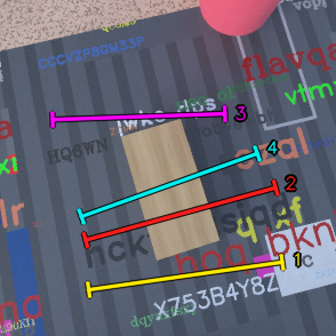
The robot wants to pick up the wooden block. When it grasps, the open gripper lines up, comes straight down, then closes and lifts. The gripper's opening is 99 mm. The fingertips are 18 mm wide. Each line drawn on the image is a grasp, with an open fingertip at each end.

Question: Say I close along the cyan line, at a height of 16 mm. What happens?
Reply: It's held firmly, and lifts cleanly.
